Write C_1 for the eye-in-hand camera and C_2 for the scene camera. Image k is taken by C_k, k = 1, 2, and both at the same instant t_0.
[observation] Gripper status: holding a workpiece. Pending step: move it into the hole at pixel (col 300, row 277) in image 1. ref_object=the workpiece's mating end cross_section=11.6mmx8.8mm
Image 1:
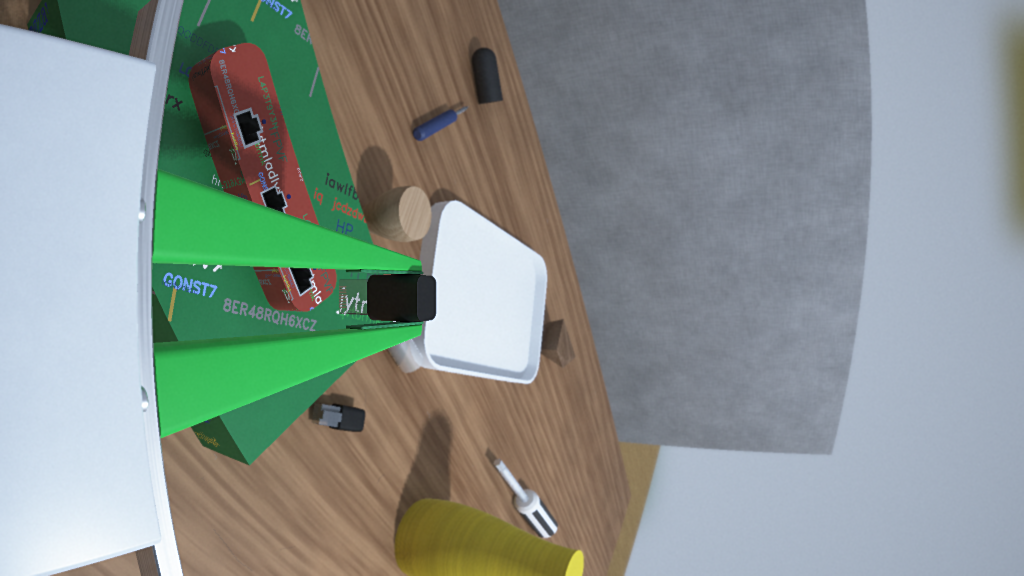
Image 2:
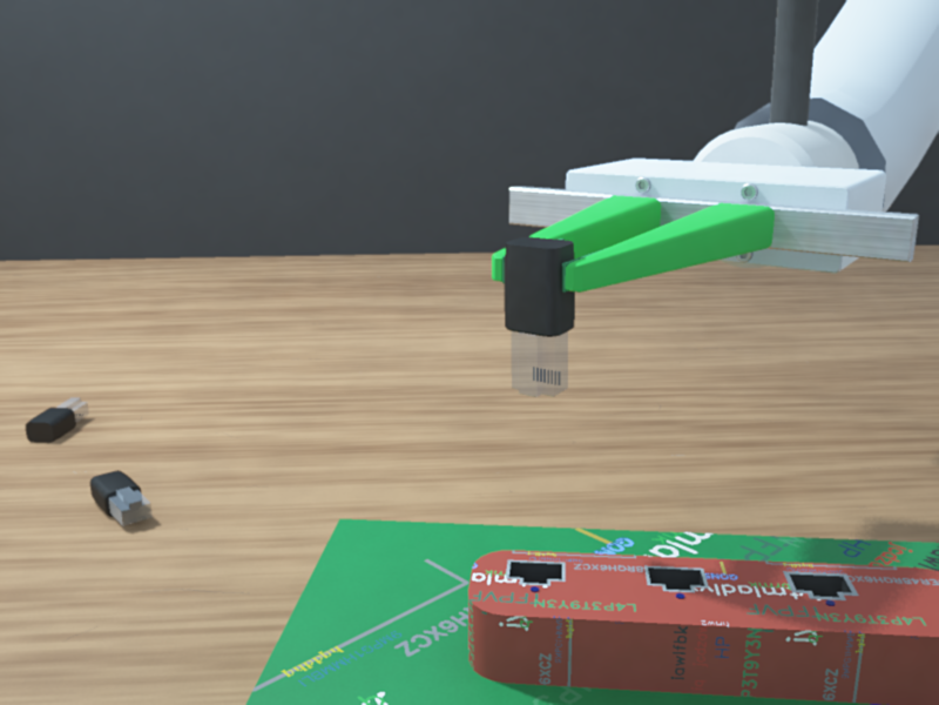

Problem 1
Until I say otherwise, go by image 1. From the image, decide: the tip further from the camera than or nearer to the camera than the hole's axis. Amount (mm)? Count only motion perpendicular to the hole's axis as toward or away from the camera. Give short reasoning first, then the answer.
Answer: Image 1: tip at (344, 296), hole at (300, 277)
Image 2: tip at (539, 388), hole at (535, 570)
Let g be the gap along the axis, d the offset away from image 1's camera, and s the offset downward in image 1
s ≈ 7.4 mm
In image 1 it looks 15.3 mm out along the axis: 0.65 g + 0.76 d - 0.02 s = 15.3
In image 2 it looks 42.1 mm out along the axis: 0.87 g - 0.43 d + 0.25 s = 42.1
Solving: g = 39.6 mm, d = -13.5 mm
So: Nearer, 13.5 mm
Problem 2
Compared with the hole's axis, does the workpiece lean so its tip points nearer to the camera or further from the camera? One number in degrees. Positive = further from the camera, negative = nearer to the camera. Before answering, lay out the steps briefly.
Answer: If it were straight, the workpiece would be seen about 45° from end-on
It's seen about 46° from end-on
Its back end leans 46 - 45 = 1° further from the camera, so its tip points nearer to the camera
So: -1
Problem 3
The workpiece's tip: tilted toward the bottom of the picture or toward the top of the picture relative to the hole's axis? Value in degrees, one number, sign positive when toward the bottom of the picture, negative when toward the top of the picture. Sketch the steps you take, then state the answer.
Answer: Tip at (344, 296)
30 mm back along its center line: (413, 298)
If it were straight, that would be at (412, 297)
The difference has a component of 0.5 px toward the bottom of the picture
At about 3.19 px/mm, that's 0.5 / 3.19 = 0.2 mm
Its back end leans asin(0.2 / 30) = 0° that way
So: 0
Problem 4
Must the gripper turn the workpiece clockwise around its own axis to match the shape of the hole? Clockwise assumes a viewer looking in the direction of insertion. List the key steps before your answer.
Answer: Across its tip, its midline runs from (344, 313) to (344, 279)
Matched to the hole, that would run from (350, 311) to (339, 281)
So it's rolled about 29° clockwise
So: No
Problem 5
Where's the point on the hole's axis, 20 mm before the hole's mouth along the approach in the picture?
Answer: (333, 276)
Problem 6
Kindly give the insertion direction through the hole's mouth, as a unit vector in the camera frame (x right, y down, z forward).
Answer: [-0.89, 0.00, 0.46]
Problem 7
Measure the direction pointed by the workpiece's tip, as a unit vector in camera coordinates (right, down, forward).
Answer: [-0.90, -0.01, 0.44]
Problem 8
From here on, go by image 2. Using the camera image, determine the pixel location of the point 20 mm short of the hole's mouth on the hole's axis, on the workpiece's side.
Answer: (537, 492)
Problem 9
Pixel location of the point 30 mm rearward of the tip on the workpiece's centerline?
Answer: (539, 265)
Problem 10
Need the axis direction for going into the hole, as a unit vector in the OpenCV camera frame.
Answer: [0.01, 0.96, 0.29]
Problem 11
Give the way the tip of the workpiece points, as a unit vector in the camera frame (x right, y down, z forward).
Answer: [0.02, 0.95, 0.30]
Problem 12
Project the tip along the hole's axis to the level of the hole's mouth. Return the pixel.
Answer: (537, 539)
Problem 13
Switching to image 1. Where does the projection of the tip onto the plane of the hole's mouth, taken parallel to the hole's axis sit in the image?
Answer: (275, 295)
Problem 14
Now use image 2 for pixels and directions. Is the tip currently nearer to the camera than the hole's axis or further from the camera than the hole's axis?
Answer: Further
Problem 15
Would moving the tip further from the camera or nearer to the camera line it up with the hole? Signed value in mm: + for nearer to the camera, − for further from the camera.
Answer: 15.4
